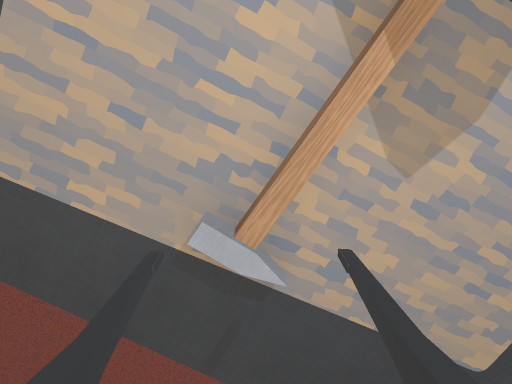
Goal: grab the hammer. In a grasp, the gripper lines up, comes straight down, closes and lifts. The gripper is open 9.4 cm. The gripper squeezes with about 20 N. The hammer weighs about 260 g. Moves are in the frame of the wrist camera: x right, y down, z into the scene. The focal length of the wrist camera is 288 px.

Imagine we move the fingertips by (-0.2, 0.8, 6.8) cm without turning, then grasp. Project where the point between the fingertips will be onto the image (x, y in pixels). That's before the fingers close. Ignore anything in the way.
(250, 244)

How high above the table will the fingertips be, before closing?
0.8 cm

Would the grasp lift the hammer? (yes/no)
yes
